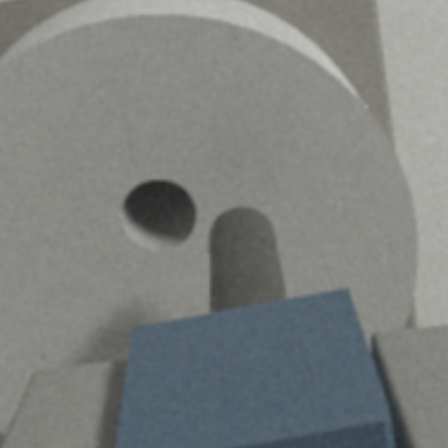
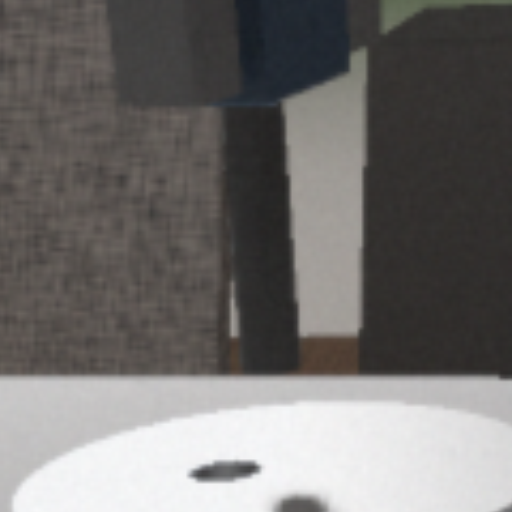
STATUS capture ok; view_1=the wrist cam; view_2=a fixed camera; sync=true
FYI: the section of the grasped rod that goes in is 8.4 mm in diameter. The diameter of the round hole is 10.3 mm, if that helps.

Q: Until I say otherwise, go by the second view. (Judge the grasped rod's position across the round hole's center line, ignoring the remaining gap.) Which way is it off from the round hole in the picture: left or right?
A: Right

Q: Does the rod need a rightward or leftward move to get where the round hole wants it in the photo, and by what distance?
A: Leftward, 7.0 mm

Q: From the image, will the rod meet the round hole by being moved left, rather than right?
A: Yes

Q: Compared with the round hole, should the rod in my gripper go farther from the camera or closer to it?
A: It should go closer to the camera.

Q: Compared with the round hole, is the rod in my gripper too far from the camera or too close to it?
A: It's too far from the camera.

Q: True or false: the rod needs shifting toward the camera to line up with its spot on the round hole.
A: True
